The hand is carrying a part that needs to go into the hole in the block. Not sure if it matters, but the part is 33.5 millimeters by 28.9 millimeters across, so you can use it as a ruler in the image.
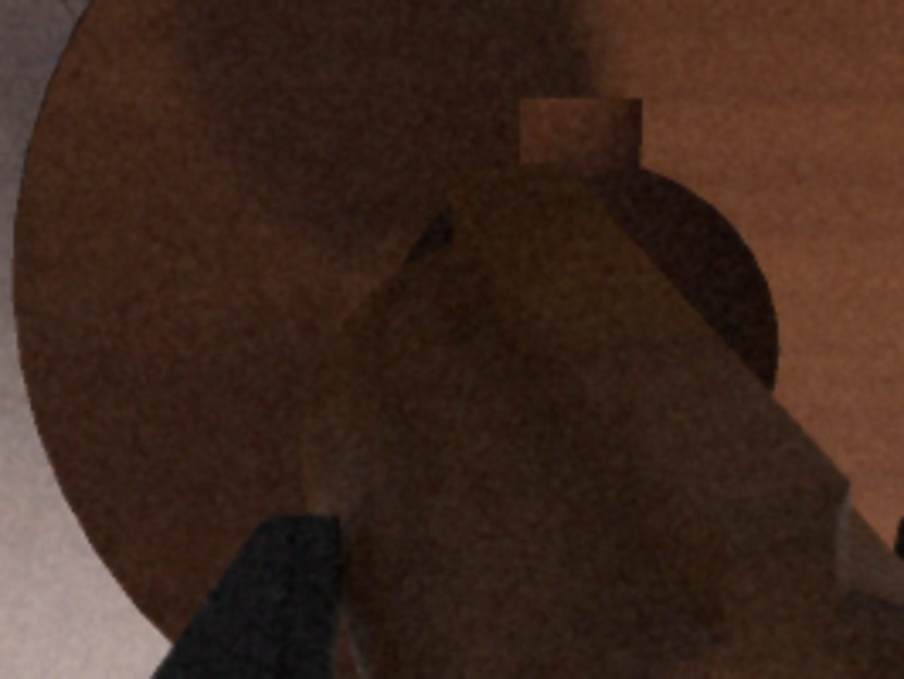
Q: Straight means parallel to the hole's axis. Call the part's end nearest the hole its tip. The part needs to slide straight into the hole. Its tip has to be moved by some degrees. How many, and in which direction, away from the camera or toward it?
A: 2 degrees, away from the camera.
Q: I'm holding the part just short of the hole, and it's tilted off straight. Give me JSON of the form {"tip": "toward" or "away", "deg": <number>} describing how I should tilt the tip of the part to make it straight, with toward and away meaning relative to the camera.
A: {"tip": "away", "deg": 2}
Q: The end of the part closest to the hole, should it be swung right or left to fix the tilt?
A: It should be swung right.
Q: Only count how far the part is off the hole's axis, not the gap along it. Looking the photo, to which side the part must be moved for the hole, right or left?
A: Right
